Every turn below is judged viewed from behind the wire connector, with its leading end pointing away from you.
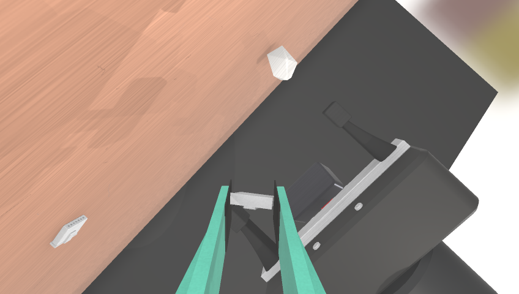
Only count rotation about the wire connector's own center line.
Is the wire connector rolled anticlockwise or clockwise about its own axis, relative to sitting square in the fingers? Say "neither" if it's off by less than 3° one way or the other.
Clockwise
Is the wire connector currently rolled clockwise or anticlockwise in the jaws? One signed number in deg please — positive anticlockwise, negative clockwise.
-6
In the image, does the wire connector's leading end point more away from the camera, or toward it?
Away
